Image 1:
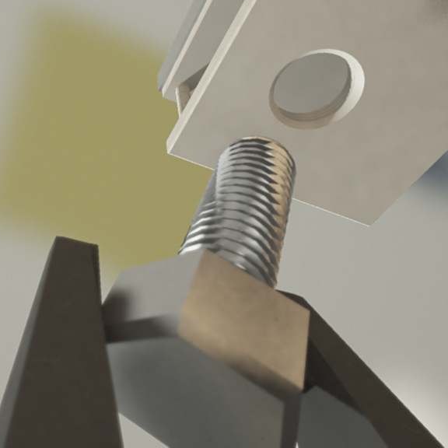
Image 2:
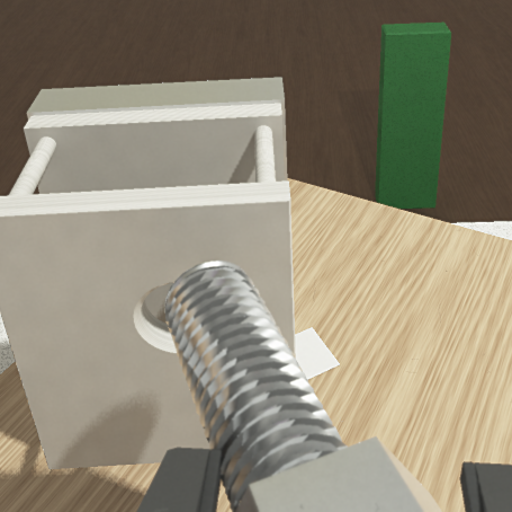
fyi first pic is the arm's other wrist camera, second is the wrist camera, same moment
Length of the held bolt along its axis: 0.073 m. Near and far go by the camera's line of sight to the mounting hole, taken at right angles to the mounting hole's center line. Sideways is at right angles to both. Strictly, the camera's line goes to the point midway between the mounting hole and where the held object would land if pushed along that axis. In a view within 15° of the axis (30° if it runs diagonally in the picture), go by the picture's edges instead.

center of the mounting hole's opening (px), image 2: (182, 318)
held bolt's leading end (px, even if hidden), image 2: (208, 298)
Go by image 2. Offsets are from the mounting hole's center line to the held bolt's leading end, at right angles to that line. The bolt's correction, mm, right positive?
-5.5 mm
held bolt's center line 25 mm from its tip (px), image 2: (244, 378)
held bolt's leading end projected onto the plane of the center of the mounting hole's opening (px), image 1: (246, 138)
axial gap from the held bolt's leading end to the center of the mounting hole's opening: 14.7 mm
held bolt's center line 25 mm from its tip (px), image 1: (240, 220)
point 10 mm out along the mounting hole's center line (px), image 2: (178, 350)
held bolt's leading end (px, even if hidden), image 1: (256, 166)
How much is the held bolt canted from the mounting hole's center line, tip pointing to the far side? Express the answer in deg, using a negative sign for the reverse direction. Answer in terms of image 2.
9
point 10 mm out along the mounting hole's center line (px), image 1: (327, 108)
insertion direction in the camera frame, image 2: [-0.04, -0.46, 0.89]
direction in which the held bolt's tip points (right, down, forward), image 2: [-0.35, -0.33, 0.87]
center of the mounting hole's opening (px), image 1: (315, 91)
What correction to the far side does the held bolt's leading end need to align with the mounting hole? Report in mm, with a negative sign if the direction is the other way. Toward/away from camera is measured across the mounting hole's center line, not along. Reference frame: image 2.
21.4
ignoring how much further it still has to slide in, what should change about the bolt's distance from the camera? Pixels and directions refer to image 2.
make it farther
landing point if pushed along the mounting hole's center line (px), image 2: (211, 253)
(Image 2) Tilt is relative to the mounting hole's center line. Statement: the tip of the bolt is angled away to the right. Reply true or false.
false
